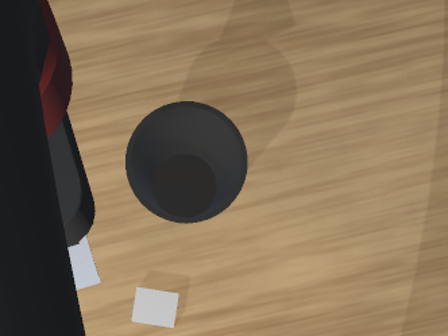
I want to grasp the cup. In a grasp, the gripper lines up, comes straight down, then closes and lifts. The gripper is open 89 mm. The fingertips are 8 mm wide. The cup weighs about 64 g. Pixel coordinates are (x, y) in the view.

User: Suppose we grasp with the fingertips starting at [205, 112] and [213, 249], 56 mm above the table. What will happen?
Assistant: It's held firmly, and lifts cleanly.
